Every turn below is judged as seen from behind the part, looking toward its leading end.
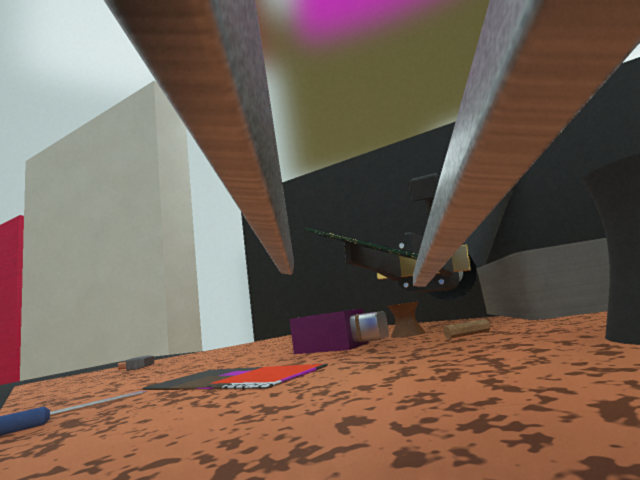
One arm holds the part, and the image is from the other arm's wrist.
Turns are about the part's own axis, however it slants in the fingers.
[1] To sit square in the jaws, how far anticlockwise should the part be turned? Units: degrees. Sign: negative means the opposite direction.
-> -21

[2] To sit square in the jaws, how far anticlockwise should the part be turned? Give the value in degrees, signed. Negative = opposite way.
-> -21
